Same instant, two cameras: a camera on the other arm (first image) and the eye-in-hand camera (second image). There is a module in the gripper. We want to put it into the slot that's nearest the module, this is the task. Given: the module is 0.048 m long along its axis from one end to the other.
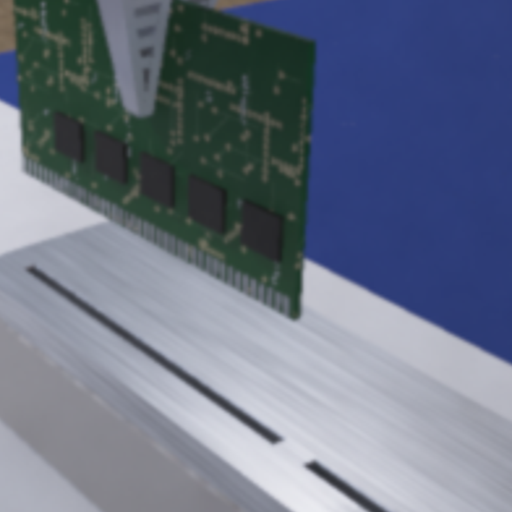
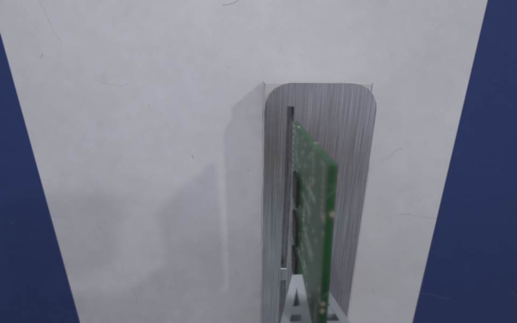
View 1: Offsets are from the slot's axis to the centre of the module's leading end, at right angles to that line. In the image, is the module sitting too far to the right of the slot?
Yes

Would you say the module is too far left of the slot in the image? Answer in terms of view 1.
No

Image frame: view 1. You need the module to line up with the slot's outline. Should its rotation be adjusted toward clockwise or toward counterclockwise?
It should be adjusted toward clockwise.

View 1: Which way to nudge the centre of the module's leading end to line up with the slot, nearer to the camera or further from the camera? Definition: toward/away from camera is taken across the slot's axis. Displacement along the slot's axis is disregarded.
further

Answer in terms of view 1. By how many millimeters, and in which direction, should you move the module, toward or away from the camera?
1.4 mm away from the camera
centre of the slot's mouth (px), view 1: (139, 343)
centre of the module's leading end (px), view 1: (144, 236)
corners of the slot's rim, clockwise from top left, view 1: (27, 270), (37, 266), (281, 436), (270, 441)
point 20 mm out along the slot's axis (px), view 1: (138, 254)
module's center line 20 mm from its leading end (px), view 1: (143, 139)
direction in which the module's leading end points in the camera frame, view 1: [0.04, 0.88, 0.46]
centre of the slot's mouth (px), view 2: (286, 196)
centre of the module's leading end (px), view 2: (293, 227)
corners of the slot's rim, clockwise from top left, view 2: (287, 108), (293, 108), (286, 267), (281, 267)
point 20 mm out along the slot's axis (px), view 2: (291, 217)
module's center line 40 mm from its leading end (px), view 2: (313, 316)
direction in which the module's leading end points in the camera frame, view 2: [0.00, -0.30, 0.95]
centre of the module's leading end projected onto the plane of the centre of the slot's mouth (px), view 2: (287, 199)
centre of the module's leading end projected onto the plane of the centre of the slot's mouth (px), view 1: (145, 346)
